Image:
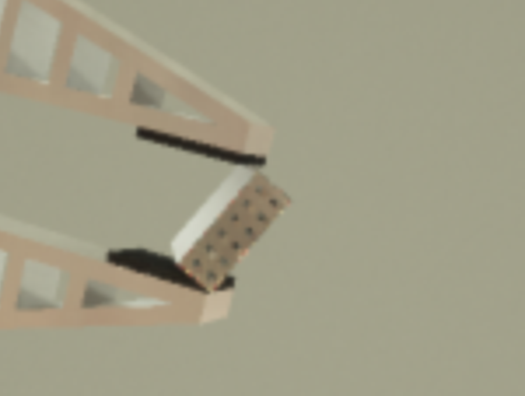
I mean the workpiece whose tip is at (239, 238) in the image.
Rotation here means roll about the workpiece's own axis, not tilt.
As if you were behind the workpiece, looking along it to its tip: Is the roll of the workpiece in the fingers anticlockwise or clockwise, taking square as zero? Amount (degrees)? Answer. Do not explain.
anticlockwise, 27°
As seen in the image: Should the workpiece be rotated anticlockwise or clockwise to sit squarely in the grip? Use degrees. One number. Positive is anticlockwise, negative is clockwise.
27
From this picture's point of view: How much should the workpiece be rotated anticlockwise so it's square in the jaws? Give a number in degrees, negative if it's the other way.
27
